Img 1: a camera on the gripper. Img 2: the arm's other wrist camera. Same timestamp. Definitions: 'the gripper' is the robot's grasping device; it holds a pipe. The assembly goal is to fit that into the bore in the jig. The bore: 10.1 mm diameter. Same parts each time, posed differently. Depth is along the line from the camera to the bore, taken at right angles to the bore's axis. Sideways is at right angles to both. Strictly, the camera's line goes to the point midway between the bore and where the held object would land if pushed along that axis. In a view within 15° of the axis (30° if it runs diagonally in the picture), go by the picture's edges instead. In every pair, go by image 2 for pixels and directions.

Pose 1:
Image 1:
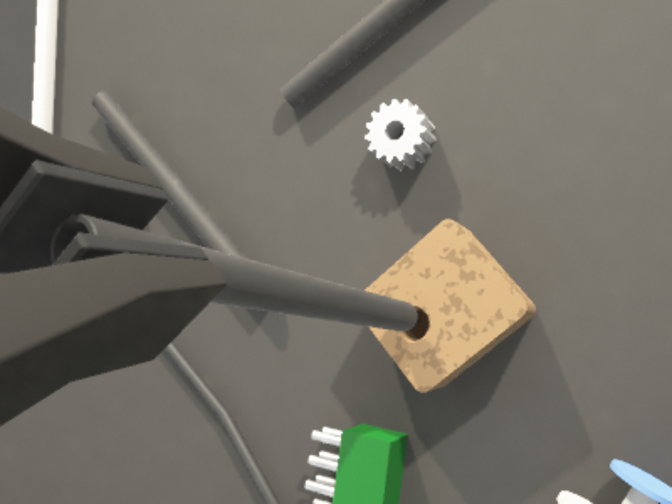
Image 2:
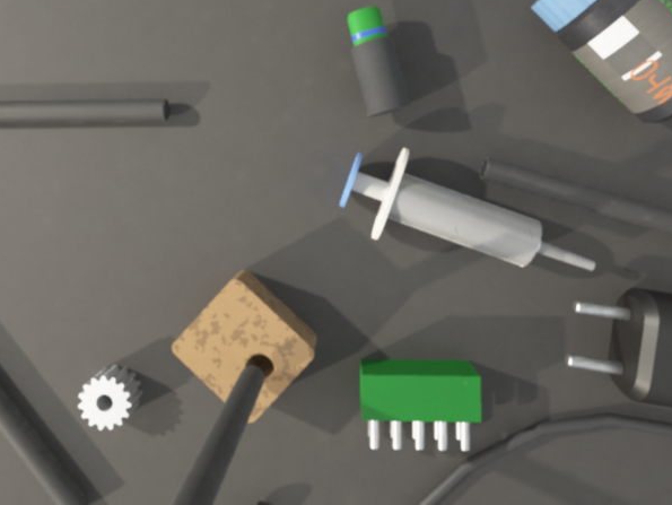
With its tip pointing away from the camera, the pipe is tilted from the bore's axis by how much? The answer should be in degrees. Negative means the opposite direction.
-4

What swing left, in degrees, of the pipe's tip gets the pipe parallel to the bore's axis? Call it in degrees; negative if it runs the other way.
1

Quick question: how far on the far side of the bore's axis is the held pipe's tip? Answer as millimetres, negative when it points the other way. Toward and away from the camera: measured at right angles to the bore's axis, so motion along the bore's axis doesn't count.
1.9
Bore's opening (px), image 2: [259, 368]

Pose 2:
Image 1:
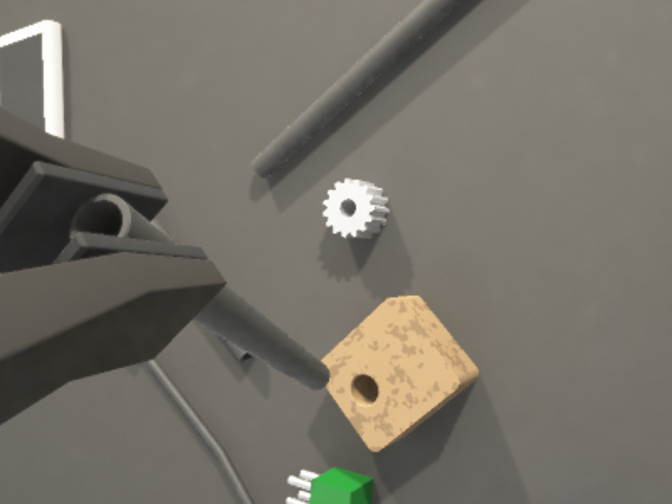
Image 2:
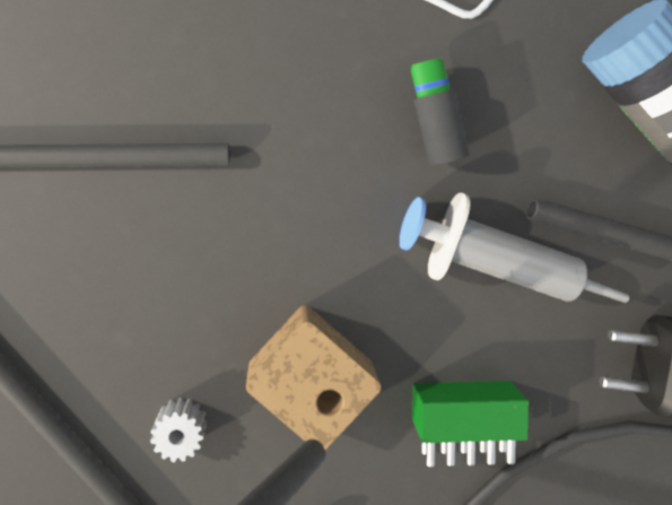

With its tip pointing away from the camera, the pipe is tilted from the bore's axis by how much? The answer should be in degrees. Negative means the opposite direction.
18

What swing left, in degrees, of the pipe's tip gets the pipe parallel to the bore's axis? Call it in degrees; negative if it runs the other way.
18

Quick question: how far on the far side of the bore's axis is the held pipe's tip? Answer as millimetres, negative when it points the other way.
3.0
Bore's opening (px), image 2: [330, 402]

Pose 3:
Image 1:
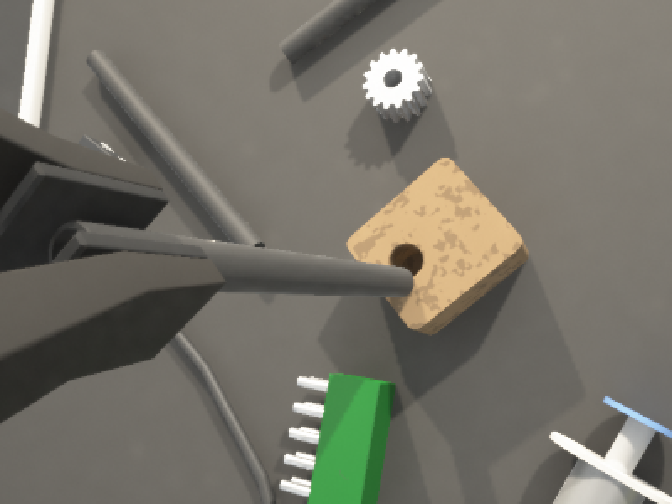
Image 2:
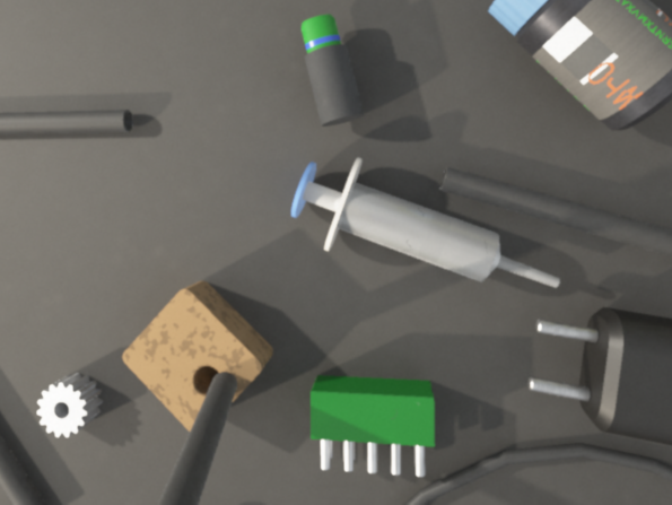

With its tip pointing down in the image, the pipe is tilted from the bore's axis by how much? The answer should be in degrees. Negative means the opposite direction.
-4

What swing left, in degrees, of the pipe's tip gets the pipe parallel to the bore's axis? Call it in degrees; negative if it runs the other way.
-8

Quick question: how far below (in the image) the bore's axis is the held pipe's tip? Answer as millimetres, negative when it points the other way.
0.4
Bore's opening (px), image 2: [207, 381]

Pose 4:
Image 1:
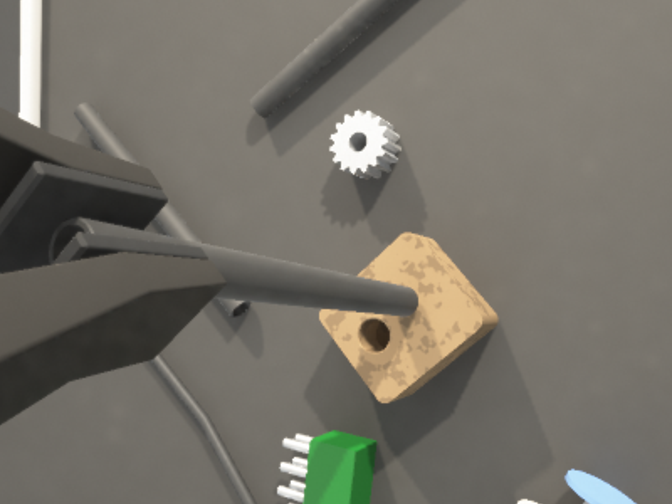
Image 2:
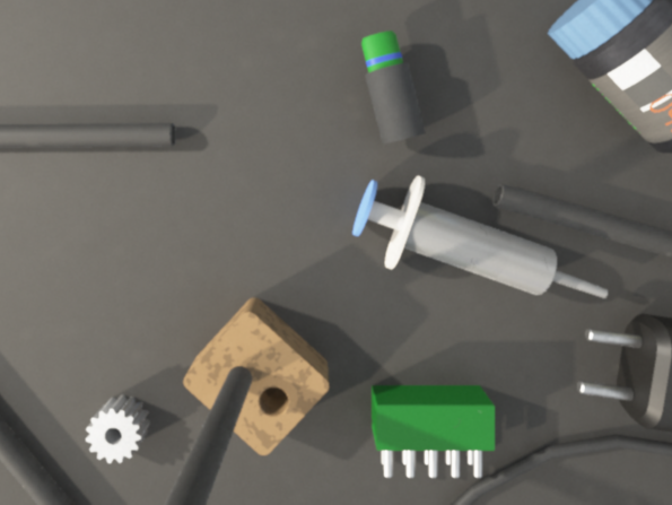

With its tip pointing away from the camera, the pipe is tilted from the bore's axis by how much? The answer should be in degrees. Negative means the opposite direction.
-2

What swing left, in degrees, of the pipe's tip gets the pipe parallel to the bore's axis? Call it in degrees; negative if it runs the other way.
2

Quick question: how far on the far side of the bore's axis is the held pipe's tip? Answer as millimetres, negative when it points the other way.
-6.0
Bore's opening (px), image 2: [273, 401]

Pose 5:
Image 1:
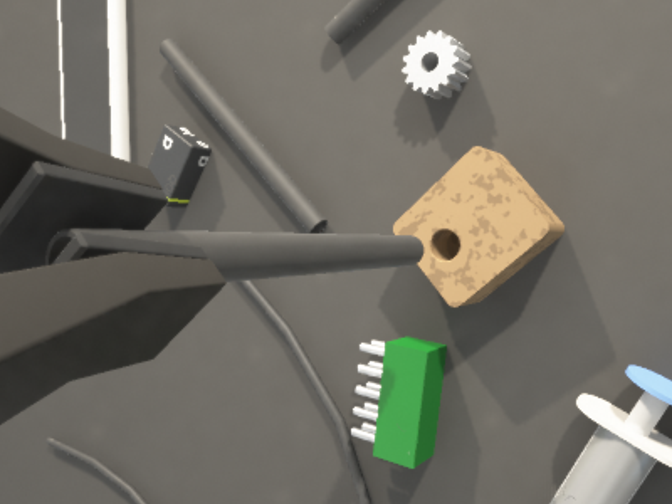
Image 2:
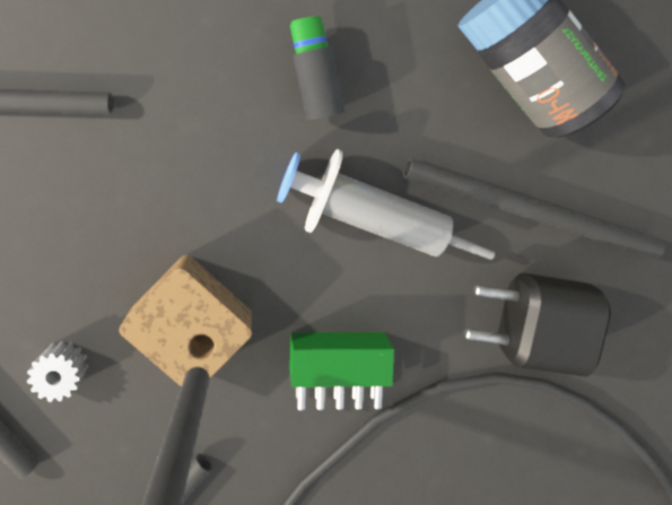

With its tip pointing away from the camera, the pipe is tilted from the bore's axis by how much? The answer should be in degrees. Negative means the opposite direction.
4

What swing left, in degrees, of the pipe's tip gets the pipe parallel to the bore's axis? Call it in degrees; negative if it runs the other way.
1

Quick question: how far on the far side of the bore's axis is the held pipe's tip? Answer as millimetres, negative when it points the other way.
-1.1
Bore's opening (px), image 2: [201, 346]
